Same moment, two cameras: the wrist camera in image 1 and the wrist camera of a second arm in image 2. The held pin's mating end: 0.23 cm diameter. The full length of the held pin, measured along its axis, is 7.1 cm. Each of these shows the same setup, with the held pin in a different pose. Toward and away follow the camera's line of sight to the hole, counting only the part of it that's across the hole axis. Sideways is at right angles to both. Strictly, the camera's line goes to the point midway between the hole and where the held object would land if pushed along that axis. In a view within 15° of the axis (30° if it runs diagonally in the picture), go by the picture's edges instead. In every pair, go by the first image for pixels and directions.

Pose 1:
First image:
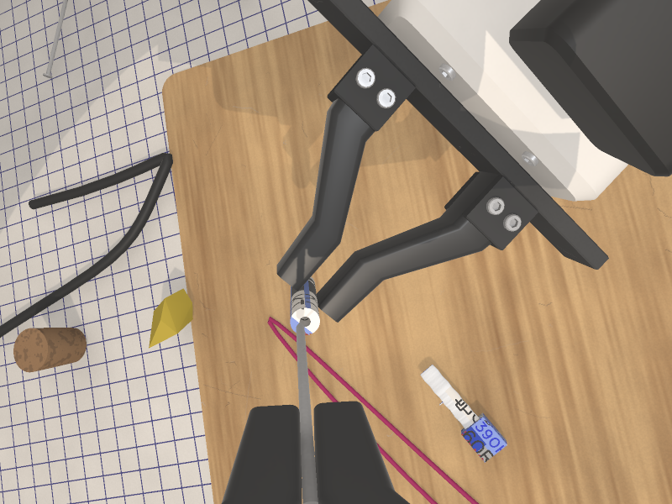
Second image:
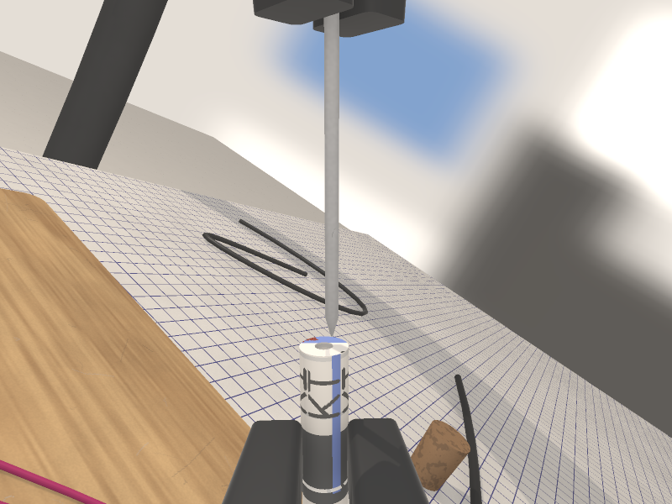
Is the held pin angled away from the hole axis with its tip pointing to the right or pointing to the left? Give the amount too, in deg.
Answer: Left, 1°
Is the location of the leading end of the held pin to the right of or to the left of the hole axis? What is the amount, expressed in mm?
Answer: Left, 1 mm
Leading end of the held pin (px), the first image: (299, 322)
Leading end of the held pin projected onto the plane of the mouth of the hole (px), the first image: (299, 320)

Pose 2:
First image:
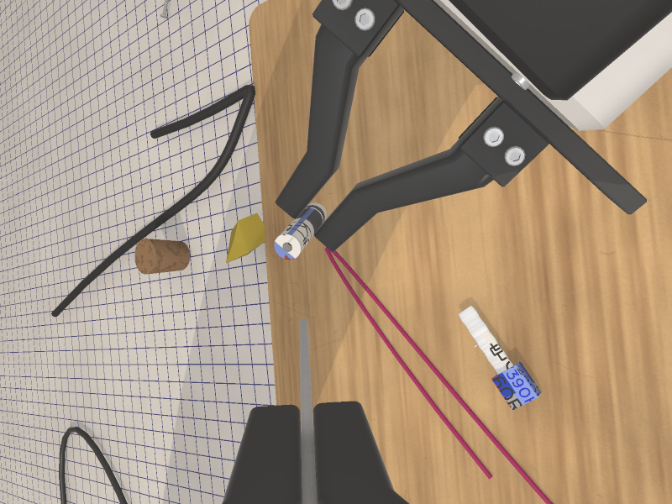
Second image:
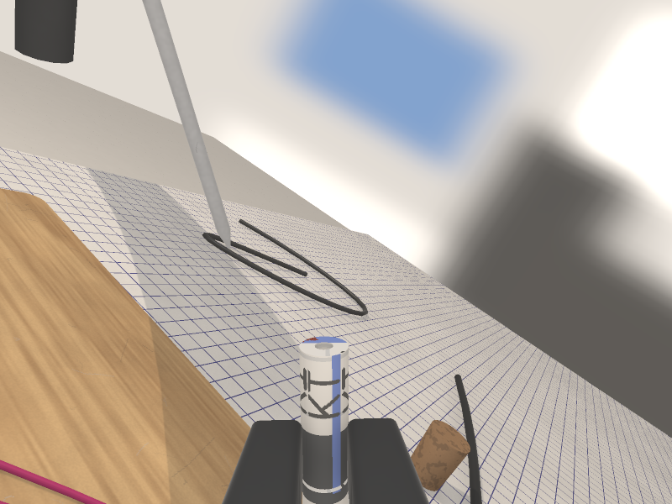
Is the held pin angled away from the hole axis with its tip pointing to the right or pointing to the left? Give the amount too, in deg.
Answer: Left, 11°
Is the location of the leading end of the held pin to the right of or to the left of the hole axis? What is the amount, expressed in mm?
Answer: Right, 16 mm
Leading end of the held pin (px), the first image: (303, 317)
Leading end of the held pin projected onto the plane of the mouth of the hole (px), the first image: (319, 290)
